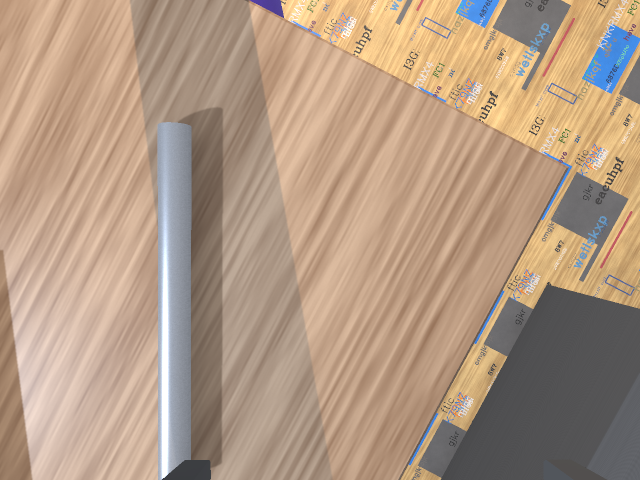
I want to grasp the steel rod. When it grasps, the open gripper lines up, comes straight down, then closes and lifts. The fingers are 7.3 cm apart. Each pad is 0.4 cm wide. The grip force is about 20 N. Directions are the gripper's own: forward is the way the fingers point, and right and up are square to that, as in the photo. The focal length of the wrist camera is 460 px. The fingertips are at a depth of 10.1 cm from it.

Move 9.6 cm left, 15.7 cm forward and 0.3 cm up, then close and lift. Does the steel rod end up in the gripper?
Yes.

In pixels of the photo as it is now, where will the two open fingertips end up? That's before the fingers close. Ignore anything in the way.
(112, 317) and (240, 316)

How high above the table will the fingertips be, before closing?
0.7 cm
